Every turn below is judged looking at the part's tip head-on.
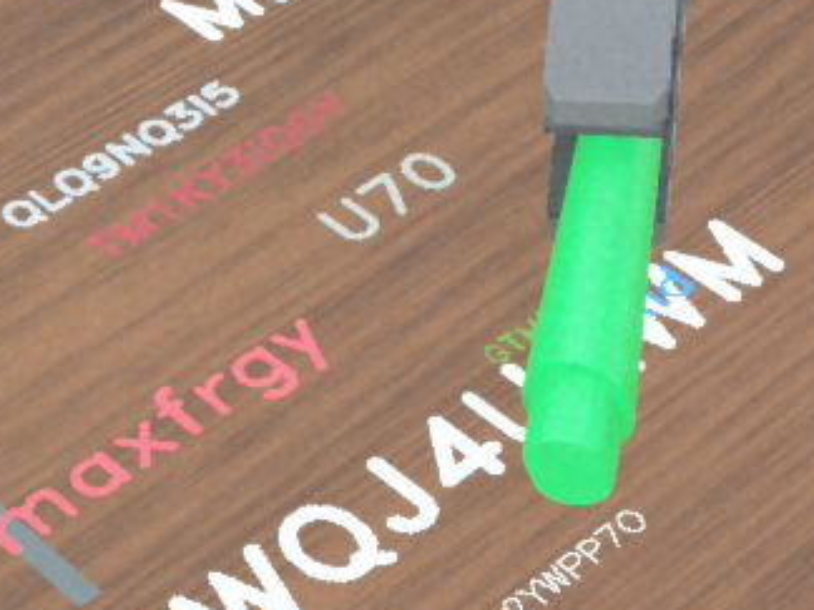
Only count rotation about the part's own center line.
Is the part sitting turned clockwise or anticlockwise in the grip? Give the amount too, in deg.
anticlockwise, 14°
